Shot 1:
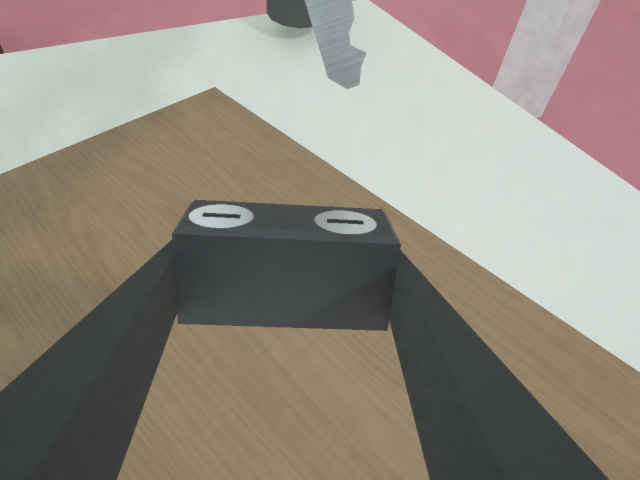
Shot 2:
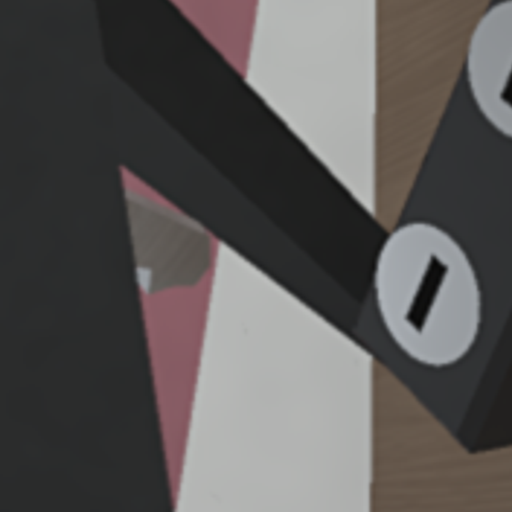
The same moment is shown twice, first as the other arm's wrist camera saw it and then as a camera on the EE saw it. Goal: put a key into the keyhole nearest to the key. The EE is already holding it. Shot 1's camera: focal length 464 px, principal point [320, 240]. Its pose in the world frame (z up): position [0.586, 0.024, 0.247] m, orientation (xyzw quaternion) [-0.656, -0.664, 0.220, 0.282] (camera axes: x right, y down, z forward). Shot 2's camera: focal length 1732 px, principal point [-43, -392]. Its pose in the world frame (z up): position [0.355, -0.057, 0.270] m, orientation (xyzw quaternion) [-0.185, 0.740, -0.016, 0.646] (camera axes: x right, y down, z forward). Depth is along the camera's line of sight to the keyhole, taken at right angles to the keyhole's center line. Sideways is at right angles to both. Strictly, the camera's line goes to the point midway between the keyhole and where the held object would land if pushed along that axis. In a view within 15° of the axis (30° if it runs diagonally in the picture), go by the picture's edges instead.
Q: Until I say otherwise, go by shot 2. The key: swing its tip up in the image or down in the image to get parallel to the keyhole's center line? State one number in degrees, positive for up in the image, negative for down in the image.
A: 16
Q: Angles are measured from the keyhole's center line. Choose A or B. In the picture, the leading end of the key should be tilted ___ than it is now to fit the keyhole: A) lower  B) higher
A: B
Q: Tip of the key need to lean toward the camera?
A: Yes
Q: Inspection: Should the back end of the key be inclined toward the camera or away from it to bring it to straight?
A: The back end should be inclined 14° away from the camera.
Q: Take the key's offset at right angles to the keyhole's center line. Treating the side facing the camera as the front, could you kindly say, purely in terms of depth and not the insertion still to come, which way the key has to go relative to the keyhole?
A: Toward the front
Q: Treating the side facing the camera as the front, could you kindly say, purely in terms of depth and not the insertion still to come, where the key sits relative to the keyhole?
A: Behind it
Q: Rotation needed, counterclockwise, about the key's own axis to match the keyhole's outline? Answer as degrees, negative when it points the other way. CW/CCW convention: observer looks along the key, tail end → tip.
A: 3
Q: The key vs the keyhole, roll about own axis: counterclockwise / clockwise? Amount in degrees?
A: 3° clockwise
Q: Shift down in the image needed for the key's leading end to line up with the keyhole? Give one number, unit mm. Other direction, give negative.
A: 4.7
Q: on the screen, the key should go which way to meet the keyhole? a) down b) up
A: a
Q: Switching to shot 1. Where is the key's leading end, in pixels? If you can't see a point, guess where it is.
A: [352, 86]
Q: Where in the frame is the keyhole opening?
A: [345, 221]
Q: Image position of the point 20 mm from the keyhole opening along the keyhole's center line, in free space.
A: [354, 134]
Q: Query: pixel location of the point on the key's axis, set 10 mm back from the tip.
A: [337, 32]
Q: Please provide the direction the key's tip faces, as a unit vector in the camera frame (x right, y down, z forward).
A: [0.30, 0.86, 0.42]
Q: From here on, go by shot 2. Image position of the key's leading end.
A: [196, 268]
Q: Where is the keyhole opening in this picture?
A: [426, 293]
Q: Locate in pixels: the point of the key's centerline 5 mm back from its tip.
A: [167, 256]
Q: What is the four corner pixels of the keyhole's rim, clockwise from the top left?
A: [433, 253], [449, 268], [420, 333], [405, 318]
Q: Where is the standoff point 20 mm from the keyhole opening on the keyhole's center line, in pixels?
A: [293, 309]
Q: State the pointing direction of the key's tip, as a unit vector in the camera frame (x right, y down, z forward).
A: [0.66, 0.47, 0.58]
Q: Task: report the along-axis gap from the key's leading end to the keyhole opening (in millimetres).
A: 30.1
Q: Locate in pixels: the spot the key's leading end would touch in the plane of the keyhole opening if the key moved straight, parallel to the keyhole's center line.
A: [401, 249]
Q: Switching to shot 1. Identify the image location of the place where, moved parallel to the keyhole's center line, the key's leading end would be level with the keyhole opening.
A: [339, 230]
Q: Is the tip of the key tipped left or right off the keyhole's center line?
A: right
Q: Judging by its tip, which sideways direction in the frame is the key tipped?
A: Right
